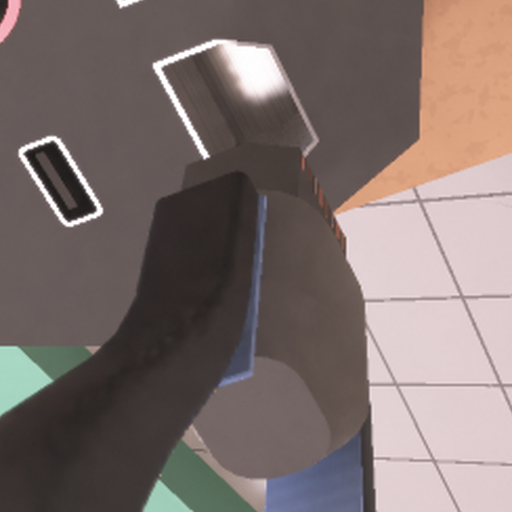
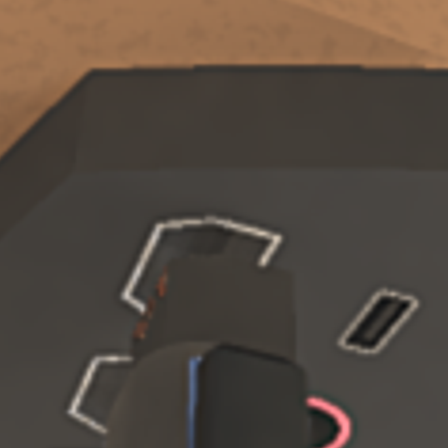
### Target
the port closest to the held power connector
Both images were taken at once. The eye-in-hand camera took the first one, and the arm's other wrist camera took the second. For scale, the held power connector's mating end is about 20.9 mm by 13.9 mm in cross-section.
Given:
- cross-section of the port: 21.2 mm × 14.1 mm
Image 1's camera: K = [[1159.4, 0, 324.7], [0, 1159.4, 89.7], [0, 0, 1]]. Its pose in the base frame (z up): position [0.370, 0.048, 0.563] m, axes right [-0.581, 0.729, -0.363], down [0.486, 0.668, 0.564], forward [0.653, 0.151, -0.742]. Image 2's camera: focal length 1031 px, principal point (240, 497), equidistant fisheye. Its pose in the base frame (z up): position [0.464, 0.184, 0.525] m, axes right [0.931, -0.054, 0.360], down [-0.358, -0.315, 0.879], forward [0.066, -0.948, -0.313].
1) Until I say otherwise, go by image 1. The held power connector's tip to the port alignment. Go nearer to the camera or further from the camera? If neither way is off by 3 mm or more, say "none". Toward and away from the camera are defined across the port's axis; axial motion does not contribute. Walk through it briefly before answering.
Image 1: tip at (272, 210), port at (242, 113)
Image 2: tip at (205, 309), port at (195, 275)
Let g be the gap along the axis, d the offset away from image 1's camera, and s the offset to the right in image 1
s ≈ 5.1 mm
In image 1 it looks 11.6 mm out along the axis: 0.49 g + 0.87 d - 0.03 s = 11.6
In image 2 it looks 4.1 mm out along the axis: 0.76 g - 0.44 d - 0.49 s = 4.1
Solving: g = 12.4 mm, d = 6.5 mm
Answer: nearer
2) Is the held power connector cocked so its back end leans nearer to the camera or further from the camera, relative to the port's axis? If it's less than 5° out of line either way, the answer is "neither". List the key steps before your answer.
Tip at (272, 210)
30 mm back along its center line: (261, 375)
If it were straight, that would be at (259, 373)
The difference has a component of 1.7 px further from the camera
At about 7.48 px/mm, that's 1.7 / 7.48 = 0.2 mm
Its back end leans asin(0.2 / 30) = 0° that way
Answer: neither
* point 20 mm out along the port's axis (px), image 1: (231, 196)
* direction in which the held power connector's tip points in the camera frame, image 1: [0.00, -0.47, 0.88]
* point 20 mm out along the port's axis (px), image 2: (190, 398)
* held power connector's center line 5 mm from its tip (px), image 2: (204, 342)
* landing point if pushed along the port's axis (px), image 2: (207, 234)
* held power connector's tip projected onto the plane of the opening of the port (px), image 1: (276, 159)
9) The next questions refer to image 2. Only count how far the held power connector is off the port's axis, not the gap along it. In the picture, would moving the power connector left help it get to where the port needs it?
Yes
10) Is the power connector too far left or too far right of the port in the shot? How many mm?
Right, 1.4 mm
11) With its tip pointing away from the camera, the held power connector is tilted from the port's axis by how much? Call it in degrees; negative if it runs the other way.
1
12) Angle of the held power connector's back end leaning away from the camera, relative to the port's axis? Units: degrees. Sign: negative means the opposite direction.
-1
